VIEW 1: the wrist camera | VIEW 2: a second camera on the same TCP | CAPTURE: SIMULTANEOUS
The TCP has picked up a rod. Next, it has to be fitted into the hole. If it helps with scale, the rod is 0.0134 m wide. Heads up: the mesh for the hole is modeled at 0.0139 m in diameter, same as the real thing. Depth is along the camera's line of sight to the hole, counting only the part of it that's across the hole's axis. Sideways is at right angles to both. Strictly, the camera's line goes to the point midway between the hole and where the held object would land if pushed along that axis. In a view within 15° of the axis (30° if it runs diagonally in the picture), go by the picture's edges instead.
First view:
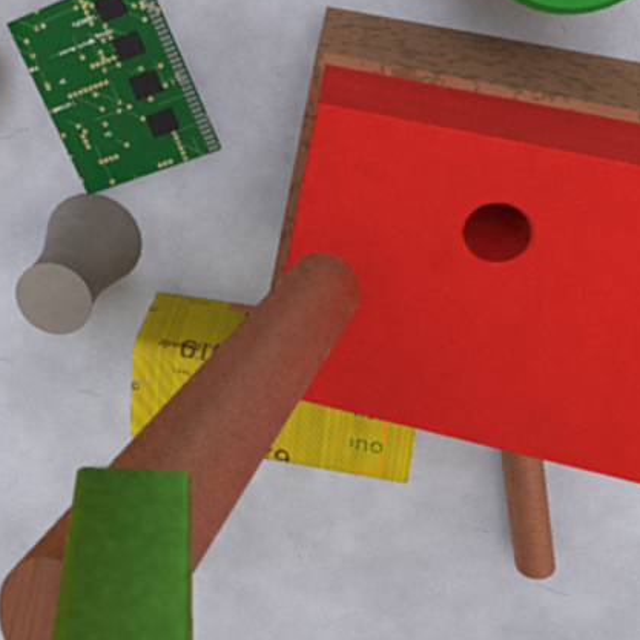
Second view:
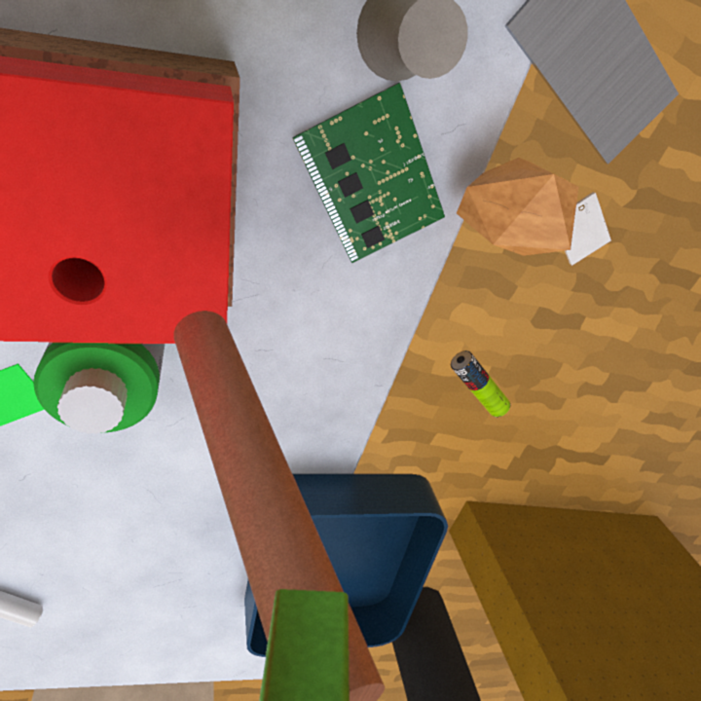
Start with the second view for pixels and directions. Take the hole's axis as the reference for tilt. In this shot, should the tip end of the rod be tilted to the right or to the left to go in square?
It should be tilted to the right.
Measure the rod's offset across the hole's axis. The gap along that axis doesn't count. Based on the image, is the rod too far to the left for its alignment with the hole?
No
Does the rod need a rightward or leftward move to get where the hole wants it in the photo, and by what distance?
Leftward, 32.8 mm
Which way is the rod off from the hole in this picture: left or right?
right
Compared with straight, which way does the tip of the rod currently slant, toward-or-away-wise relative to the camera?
Toward the camera
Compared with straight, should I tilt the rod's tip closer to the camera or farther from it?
Farther from the camera.
